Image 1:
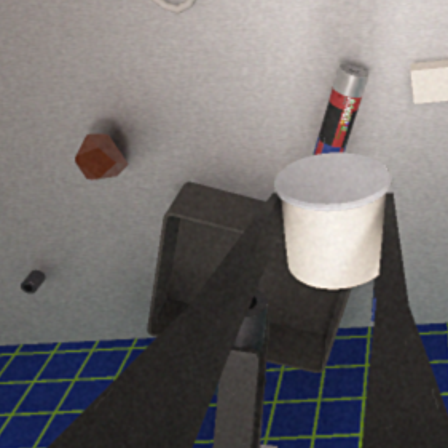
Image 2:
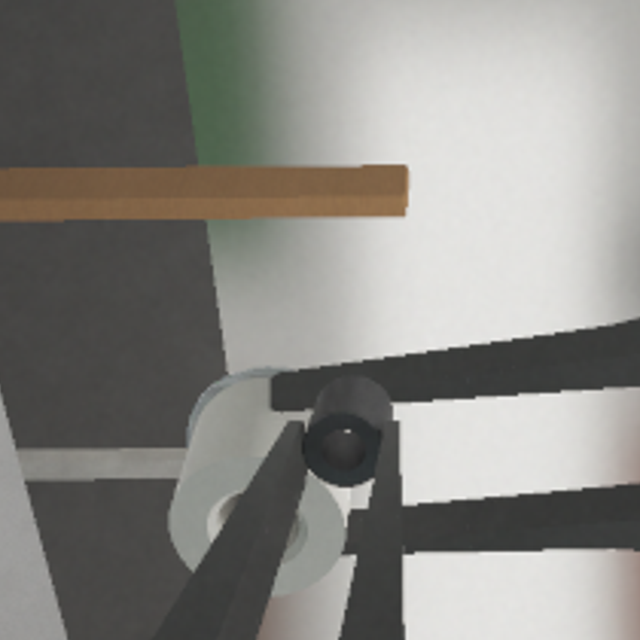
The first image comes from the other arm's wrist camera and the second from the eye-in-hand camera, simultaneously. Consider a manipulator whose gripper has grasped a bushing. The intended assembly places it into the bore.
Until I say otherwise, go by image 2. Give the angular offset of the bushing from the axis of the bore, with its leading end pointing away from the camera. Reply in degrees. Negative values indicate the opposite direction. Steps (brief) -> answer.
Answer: If it were straight, the bushing would be seen about 32° from end-on
It's seen about 22° from end-on
Its rear end leans 32 - 22 = 10° closer to the camera, so its leading end points farther from the camera
Answer: 10

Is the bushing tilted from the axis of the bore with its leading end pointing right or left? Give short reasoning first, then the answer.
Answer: Leading end at (354, 412)
10 mm back along its center line: (347, 436)
If it were straight, that would be at (350, 447)
The difference has a component of 4.5 px left
At about 6.59 px/mm, that's 4.5 / 6.59 = 0.7 mm
Its rear end leans asin(0.7 / 10) = 4° that way, so its leading end points right
Answer: right

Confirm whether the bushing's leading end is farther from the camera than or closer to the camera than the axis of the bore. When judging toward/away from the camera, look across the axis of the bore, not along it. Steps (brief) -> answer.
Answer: Image 2: leading end at (354, 412), bore at (257, 529)
Image 1: leading end at (245, 301), bore at (338, 258)
Let g be the gap along the axis, d the offset away from image 2's camera, and s the offset to the right in image 2
s ≈ 12.5 mm
In image 2 it looks -20.9 mm out along the axis: 0.62 g + 0.78 d - 0.04 s = -20.9
In image 1 it looks 10.1 mm out along the axis: 0.83 g - 0.04 d + 0.56 s = 10.1
Solving: g = 2.4 mm, d = -28.0 mm
Answer: closer

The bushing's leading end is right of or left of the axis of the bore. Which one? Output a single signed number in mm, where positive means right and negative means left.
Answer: 12.5
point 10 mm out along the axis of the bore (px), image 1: (340, 285)
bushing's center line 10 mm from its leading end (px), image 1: (242, 328)
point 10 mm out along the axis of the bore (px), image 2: (249, 566)
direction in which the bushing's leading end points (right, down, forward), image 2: [0.02, -0.35, 0.94]
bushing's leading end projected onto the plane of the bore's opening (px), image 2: (355, 405)
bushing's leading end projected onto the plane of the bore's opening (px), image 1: (244, 295)
